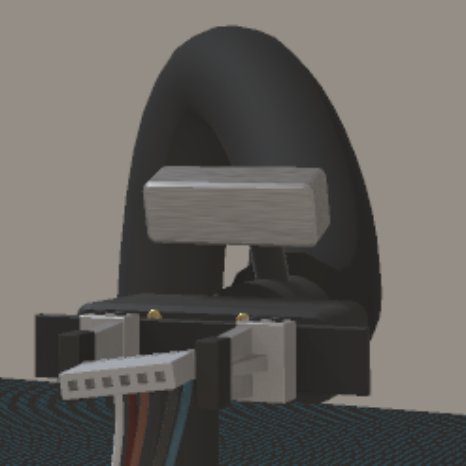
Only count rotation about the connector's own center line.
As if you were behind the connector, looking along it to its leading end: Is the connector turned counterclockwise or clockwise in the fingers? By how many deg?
8.5° clockwise
